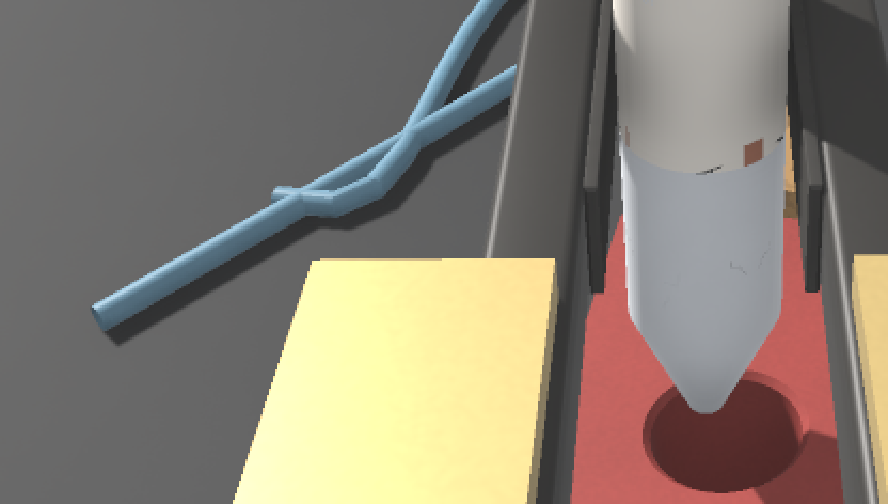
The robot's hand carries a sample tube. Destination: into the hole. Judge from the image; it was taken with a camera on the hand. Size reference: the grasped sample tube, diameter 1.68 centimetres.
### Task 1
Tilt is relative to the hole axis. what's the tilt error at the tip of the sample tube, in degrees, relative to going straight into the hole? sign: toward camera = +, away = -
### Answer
-2°
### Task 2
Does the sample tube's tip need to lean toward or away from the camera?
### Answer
It needs to lean toward the camera.
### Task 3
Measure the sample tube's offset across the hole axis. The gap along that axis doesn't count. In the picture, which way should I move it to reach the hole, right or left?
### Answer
right
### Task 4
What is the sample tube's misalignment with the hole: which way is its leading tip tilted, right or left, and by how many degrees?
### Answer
Left, 5 degrees
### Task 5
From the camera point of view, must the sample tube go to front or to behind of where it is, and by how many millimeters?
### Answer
To front, 3 mm
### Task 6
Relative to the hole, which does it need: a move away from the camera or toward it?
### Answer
toward
